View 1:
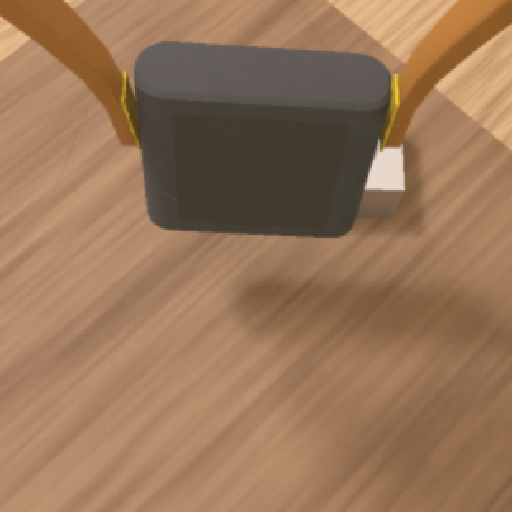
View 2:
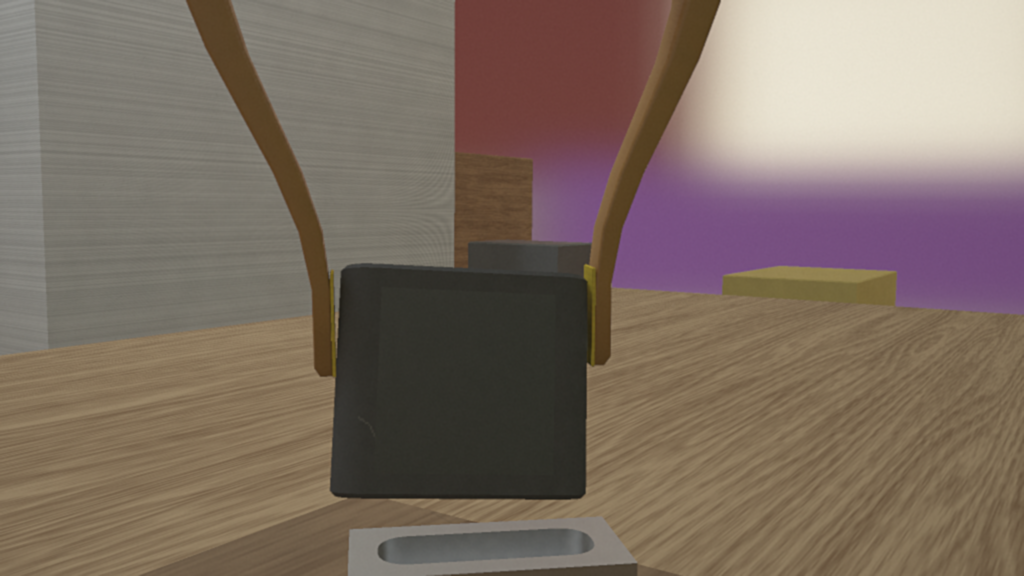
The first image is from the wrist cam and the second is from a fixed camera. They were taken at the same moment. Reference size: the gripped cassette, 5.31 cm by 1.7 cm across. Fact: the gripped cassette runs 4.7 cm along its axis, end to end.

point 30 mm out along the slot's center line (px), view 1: [295, 84]
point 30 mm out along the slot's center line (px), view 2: [487, 428]
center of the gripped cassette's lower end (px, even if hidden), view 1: [251, 209]
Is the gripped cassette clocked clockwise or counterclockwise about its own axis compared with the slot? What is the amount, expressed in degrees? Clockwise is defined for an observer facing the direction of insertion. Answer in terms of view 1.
0°
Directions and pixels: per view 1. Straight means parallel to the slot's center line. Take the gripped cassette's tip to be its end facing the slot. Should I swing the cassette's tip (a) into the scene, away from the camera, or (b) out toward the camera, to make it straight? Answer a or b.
a
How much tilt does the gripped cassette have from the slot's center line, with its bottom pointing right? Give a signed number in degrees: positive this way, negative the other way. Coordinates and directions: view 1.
-3
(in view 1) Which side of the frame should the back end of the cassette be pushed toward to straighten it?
Left
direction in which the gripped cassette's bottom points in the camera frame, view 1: [-0.07, 0.58, 0.81]
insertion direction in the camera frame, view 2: [-0.01, 1.00, 0.09]
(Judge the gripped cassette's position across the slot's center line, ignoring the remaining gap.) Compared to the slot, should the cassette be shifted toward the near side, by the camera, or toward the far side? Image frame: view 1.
Toward the far side, 34.7 mm.
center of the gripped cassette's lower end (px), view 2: [459, 496]
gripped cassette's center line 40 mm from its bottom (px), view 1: [262, 96]
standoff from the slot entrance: 24.6 mm
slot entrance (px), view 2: [487, 545]
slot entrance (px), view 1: [290, 139]
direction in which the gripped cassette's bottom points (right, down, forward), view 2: [-0.02, 0.99, -0.15]
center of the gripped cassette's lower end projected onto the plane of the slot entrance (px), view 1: [251, 243]
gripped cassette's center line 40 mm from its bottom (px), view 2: [464, 305]
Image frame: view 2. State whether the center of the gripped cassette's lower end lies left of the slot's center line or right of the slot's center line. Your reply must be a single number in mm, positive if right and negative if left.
-6.3
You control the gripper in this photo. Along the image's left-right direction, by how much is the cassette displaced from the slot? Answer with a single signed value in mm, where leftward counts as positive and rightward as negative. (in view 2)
+6.3 mm
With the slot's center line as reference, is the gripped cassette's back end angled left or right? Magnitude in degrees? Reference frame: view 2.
right, 1°
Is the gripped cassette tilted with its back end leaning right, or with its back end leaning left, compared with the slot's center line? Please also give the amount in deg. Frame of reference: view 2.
right, 1°
